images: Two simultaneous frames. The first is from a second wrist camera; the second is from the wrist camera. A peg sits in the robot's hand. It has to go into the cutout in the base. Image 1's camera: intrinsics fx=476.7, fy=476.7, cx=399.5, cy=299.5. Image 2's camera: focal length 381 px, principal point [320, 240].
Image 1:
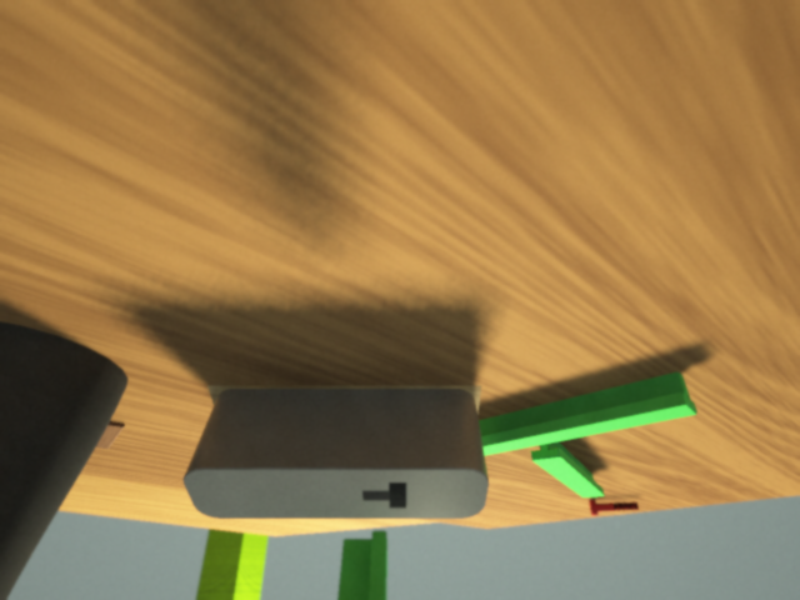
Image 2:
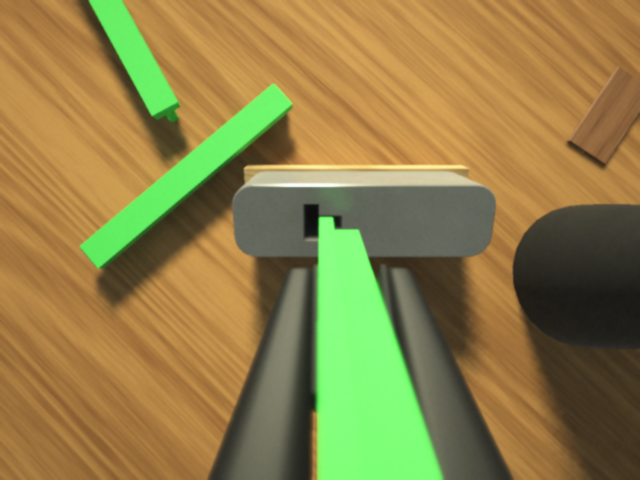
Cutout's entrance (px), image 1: [384, 495]
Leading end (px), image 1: [365, 541]
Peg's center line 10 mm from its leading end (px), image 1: [363, 585]
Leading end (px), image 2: [338, 235]
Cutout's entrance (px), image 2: [322, 222]
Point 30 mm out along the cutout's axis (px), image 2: [323, 258]
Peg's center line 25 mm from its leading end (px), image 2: [344, 271]
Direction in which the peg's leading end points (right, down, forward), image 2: [0.00, -0.31, 0.95]
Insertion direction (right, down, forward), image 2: [0.00, -0.31, 0.95]
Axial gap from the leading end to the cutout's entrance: 12.1 mm
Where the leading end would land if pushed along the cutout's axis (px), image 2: [336, 223]
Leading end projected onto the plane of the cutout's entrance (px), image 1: [368, 494]
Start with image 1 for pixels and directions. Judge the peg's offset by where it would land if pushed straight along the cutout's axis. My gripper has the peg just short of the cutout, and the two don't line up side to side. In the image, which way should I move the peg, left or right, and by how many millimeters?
Right, 4.2 mm
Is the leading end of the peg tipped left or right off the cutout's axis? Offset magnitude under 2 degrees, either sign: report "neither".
neither
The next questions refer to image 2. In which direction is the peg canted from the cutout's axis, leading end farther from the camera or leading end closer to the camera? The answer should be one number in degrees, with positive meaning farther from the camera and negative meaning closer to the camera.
0
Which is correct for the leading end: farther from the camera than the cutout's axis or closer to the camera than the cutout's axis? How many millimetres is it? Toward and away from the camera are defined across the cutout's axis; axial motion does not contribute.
0.6 mm farther
